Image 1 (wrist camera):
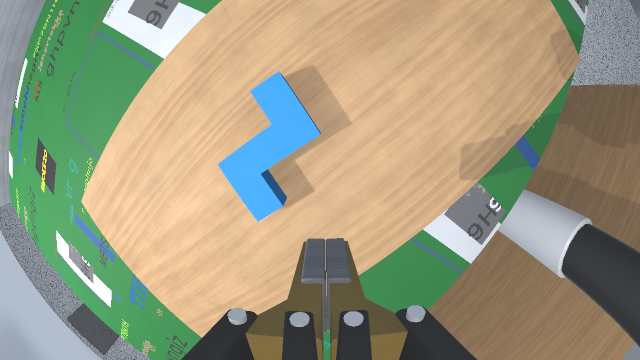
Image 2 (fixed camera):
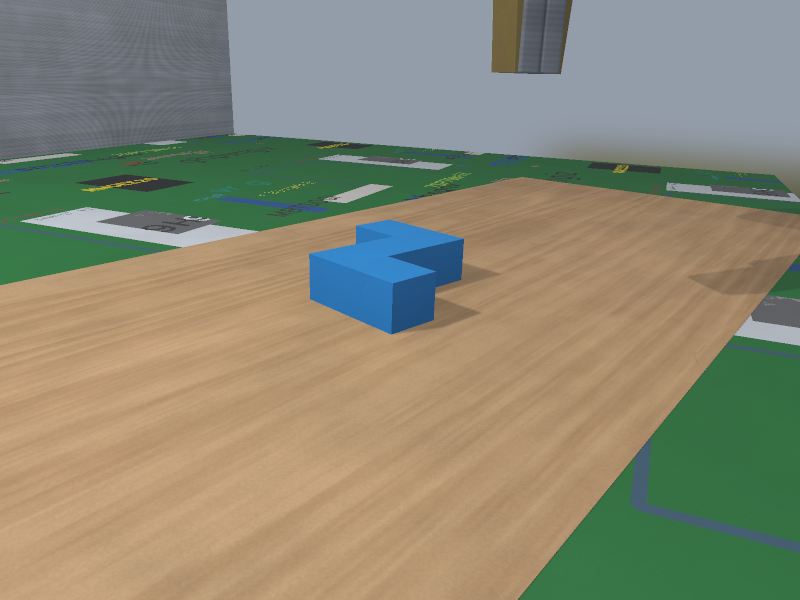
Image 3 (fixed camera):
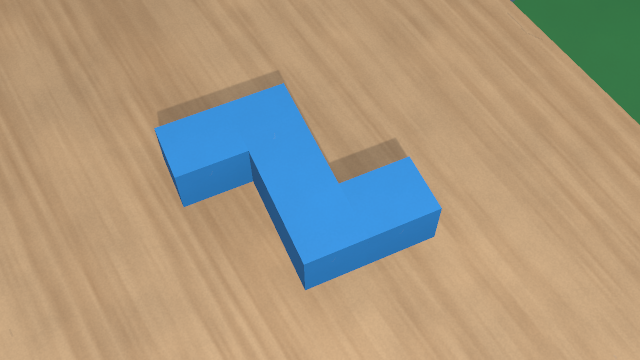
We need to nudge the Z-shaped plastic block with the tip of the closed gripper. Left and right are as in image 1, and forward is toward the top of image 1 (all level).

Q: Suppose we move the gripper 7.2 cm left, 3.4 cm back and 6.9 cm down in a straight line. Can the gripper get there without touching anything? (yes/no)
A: yes
